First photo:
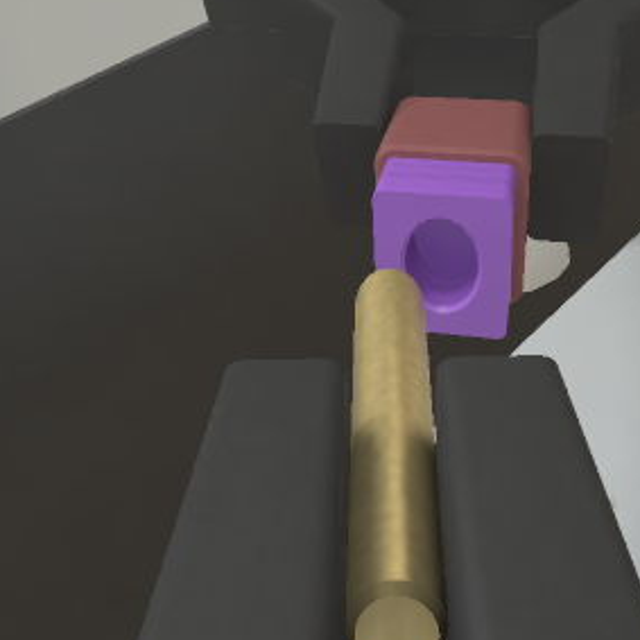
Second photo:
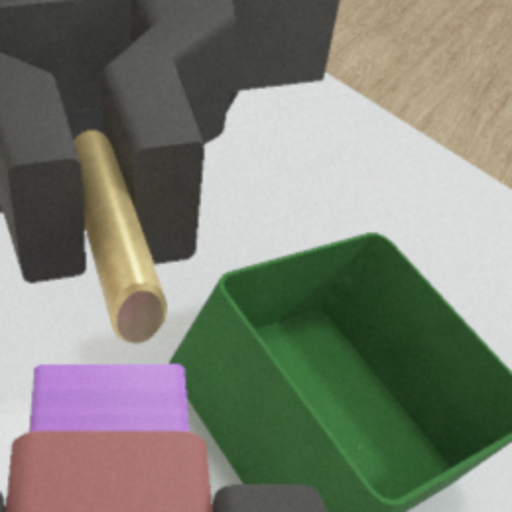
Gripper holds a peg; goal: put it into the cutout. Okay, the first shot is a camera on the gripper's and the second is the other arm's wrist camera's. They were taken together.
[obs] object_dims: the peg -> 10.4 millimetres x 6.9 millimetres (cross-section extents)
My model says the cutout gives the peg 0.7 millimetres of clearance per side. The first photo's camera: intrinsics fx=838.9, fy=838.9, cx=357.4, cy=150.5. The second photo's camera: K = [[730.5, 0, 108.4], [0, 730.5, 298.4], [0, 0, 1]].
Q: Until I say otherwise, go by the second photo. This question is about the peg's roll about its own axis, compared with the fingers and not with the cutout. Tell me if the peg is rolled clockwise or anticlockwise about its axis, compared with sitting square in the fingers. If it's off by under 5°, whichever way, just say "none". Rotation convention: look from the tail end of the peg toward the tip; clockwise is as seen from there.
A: none
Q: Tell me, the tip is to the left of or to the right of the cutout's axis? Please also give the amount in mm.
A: right, 3.7 mm
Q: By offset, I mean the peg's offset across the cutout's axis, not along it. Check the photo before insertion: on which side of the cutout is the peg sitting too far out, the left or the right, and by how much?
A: The right, 3.7 mm
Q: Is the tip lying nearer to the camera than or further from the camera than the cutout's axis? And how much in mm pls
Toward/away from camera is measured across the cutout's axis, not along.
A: nearer, 2.6 mm
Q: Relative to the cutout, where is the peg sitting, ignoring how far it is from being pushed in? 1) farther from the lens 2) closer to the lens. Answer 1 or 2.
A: 2
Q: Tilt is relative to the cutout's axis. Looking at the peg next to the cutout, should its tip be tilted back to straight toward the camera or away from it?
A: Its tip should be tilted back away from the camera.
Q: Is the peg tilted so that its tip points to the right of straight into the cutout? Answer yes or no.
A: yes
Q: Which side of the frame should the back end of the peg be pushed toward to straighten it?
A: Right
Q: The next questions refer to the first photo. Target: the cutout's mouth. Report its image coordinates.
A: (440, 266)
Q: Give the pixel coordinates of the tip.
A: (389, 305)
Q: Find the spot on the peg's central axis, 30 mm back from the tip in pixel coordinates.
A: (396, 589)
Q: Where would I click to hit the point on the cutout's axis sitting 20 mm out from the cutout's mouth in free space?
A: (412, 388)
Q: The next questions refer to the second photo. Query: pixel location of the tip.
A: (140, 317)
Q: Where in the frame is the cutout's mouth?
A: (108, 414)
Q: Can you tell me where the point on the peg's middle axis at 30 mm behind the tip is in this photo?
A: (94, 171)
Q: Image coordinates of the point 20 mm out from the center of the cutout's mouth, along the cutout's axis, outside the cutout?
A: (108, 279)
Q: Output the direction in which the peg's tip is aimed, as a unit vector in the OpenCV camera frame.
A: [0.19, 0.69, -0.69]
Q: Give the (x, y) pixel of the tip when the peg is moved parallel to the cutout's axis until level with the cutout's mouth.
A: (143, 400)
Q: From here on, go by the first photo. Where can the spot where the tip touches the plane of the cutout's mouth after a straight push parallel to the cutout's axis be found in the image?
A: (408, 244)
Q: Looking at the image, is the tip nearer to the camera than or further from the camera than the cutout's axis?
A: nearer
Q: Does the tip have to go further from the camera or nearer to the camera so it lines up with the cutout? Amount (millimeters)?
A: further, 1.8 mm
